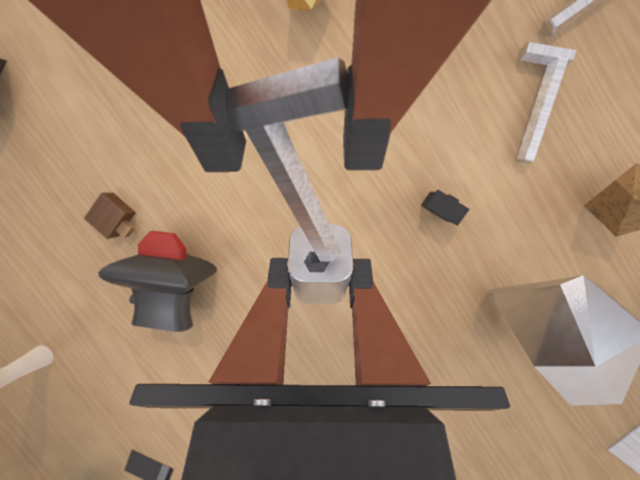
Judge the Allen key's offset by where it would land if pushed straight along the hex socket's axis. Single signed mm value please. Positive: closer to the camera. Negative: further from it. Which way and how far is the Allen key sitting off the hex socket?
-2
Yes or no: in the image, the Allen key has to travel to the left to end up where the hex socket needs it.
Yes
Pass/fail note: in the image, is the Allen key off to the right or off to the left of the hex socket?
Off to the right
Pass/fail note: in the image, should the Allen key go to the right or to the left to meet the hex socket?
To the left
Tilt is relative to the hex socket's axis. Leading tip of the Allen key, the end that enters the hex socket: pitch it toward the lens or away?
Away
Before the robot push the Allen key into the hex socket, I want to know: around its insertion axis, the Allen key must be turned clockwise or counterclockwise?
Counterclockwise
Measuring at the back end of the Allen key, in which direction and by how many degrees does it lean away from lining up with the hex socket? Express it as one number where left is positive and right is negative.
+18°
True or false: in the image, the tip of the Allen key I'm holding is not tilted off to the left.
True
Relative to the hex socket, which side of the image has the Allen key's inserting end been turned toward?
Right
